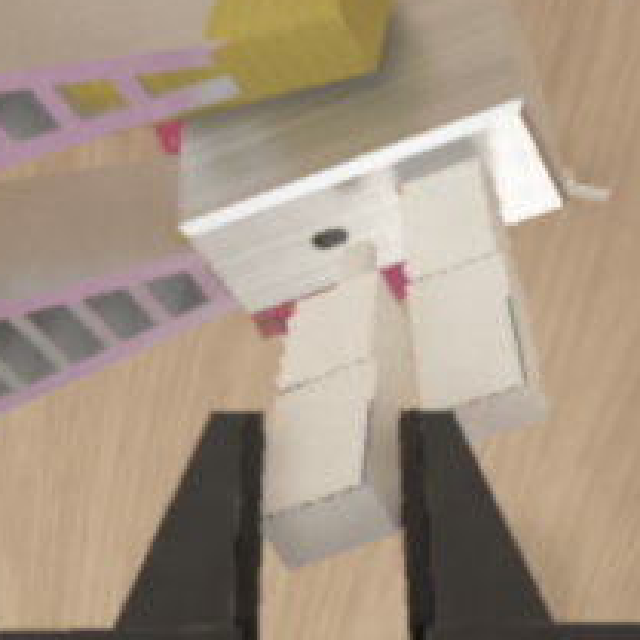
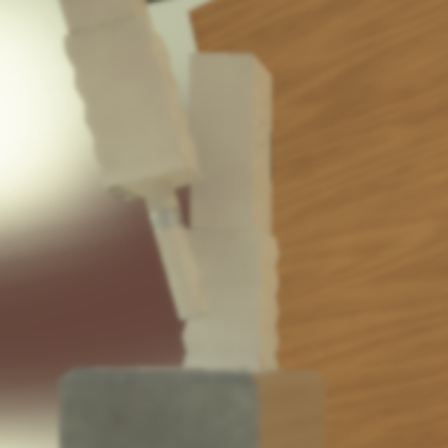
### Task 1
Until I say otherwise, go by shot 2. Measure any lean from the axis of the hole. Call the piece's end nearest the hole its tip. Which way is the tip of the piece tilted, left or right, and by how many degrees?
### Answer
Right, 16 degrees
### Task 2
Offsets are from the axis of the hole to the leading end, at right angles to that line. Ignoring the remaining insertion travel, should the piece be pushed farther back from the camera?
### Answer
No.
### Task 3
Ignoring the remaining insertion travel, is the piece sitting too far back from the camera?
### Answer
Yes.
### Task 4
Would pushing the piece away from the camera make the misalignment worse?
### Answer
Yes
